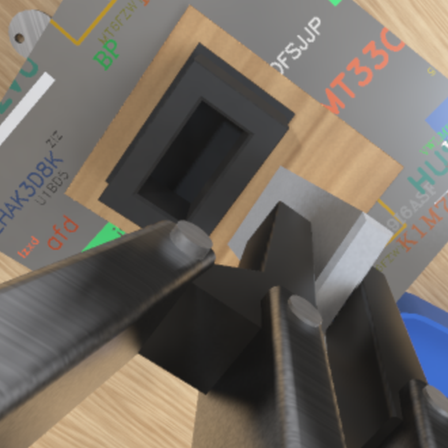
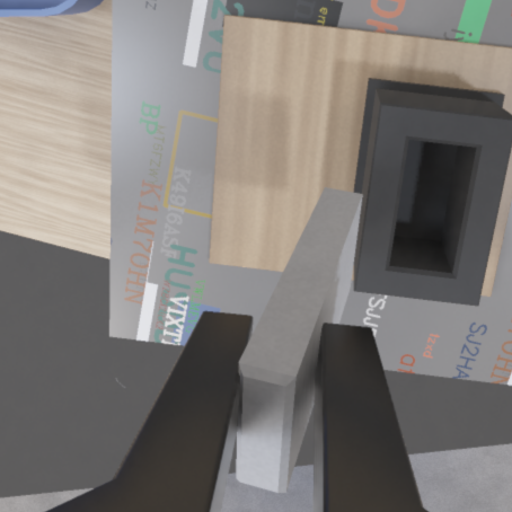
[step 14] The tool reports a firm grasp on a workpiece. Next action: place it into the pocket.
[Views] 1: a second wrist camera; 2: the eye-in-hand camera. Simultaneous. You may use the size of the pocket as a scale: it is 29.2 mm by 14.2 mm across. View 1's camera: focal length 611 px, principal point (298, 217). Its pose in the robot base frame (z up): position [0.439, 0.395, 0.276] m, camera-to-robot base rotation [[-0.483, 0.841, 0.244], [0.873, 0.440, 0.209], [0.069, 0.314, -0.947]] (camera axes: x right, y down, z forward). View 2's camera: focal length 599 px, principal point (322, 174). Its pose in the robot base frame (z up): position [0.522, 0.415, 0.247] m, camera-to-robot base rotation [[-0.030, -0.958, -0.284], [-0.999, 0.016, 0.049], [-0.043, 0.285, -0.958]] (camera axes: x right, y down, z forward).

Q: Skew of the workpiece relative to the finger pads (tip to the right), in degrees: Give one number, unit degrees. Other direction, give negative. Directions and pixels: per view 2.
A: 12

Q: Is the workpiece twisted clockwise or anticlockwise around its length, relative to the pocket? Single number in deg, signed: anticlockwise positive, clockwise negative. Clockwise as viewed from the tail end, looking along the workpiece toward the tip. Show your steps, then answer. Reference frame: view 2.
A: Across its tip, its midline runs from (325, 234) to (352, 239)
Matched to the pocket, that would run from (325, 234) to (352, 239)
So it's rolled about 0°
So: 0

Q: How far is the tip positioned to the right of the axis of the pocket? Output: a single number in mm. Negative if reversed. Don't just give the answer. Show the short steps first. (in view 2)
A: Tip at (339, 236), pocket at (432, 209)
Gap along the axis ≈ 12.4 mm
Pushed straight in, it lands at (339, 215)
Its miss has a component of 91.6 px to the left
Scale that way ≈ 4.65 px/mm
Offset = 91.6 / 4.65 = 19.7 mm
So: -19.7

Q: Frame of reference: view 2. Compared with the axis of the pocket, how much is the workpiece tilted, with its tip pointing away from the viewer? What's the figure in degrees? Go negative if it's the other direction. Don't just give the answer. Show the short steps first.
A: Tip at (339, 236)
30 mm back along its center line: (298, 341)
If it were straight, that would be at (335, 314)
The difference has a component of 25.3 px away from the viewer
At about 5.89 px/mm, that's 25.3 / 5.89 = 4.3 mm
Its tail end leans asin(4.3 / 30) = 8° that way, so its tip points toward the viewer
So: -8

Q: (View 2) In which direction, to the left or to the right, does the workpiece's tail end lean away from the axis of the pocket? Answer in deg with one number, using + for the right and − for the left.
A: -13

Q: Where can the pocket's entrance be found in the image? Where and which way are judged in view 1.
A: (192, 164)

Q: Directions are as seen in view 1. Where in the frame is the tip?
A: (265, 212)

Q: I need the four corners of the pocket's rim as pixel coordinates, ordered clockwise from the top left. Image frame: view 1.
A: (201, 100), (249, 134), (183, 225), (136, 194)

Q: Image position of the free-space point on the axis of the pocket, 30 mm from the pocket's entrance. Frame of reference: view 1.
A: (178, 199)

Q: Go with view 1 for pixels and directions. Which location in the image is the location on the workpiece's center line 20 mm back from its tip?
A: (291, 234)

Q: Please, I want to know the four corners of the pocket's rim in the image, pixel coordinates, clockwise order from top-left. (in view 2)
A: (409, 140), (477, 148), (453, 275), (389, 267)

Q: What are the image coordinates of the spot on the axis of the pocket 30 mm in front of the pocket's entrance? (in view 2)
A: (455, 271)

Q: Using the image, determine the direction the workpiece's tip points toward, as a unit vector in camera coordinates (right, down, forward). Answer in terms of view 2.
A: [0.23, -0.45, 0.86]

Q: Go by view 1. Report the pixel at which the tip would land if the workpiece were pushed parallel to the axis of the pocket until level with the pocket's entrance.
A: (264, 197)

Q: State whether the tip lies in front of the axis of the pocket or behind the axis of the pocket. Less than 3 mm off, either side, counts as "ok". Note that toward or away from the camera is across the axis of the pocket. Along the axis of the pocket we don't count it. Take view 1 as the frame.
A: behind

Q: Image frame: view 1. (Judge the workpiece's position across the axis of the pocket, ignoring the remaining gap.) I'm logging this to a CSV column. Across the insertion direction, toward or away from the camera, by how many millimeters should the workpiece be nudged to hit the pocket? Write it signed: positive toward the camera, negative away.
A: 5.5

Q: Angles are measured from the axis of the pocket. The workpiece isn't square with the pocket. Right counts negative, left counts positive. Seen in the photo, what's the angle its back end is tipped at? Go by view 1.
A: -14°

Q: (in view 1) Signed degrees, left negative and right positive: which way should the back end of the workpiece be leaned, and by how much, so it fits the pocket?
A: -14°
